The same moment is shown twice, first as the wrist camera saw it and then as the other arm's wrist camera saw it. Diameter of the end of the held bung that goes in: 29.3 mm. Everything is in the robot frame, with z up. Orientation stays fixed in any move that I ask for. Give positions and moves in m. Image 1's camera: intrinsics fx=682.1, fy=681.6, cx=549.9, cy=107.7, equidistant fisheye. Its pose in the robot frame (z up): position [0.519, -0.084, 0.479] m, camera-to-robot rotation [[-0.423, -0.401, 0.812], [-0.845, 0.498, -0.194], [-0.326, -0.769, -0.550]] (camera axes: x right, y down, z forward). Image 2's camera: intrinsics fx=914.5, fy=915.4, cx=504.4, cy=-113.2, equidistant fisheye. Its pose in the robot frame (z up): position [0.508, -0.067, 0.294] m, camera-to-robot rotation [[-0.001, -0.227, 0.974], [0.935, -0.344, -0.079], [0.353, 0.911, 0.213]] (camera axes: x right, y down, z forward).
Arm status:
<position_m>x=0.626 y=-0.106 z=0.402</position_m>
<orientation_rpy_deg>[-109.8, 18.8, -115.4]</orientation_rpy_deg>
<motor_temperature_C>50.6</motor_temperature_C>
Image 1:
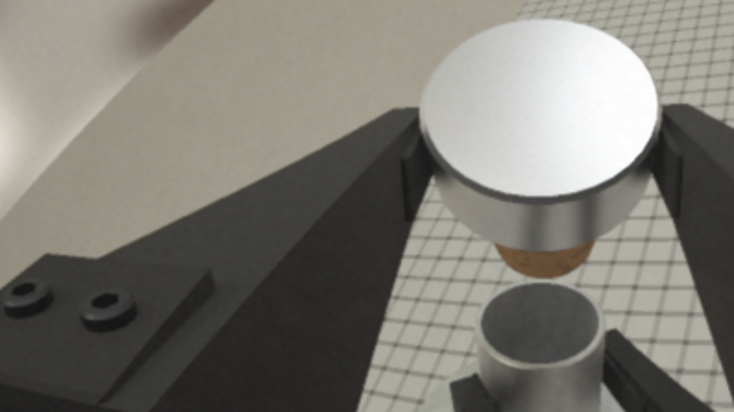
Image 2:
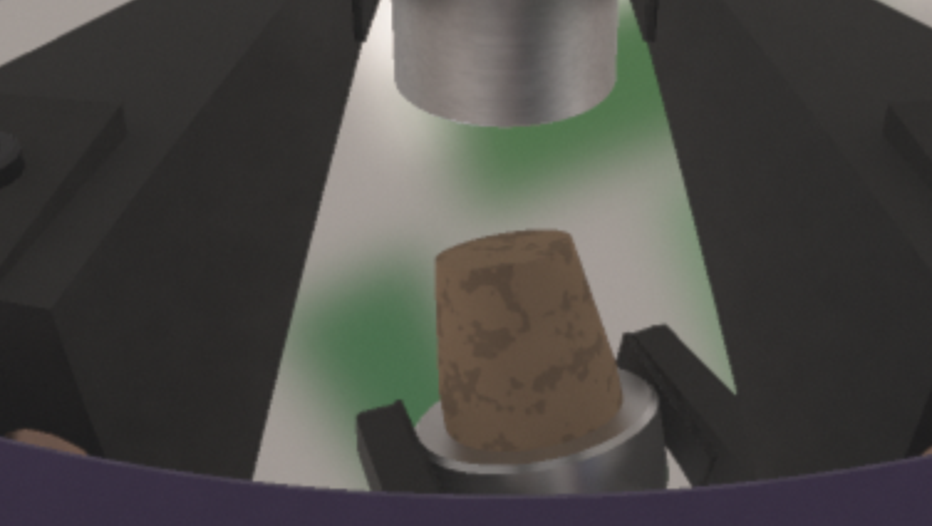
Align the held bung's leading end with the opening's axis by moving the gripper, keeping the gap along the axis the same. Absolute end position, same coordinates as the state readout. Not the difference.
x=0.629 y=-0.106 z=0.402
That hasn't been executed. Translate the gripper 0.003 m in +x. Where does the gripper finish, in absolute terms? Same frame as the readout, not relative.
x=0.629 y=-0.106 z=0.402
